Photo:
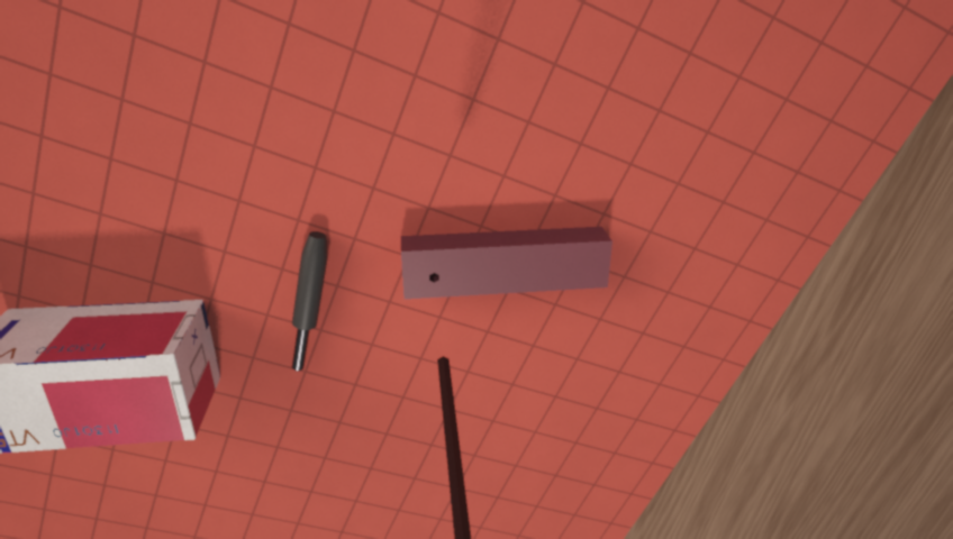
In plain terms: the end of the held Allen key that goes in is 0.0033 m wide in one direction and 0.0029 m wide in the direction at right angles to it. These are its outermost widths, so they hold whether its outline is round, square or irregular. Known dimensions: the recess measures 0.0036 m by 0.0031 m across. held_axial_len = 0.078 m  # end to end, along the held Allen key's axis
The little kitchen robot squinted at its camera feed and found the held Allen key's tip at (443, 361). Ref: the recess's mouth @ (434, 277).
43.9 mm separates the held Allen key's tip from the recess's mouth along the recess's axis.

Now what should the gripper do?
It's lined up and straight, so slide it straight in.
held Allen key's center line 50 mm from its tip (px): (461, 527)
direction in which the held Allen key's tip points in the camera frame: [-0.11, -0.45, 0.88]
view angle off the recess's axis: 28 deg
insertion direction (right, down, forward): [-0.11, -0.45, 0.89]
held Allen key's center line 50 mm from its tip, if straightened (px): (461, 527)
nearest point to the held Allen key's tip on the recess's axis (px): (443, 360)
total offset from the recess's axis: 0.1 mm
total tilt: 0 deg
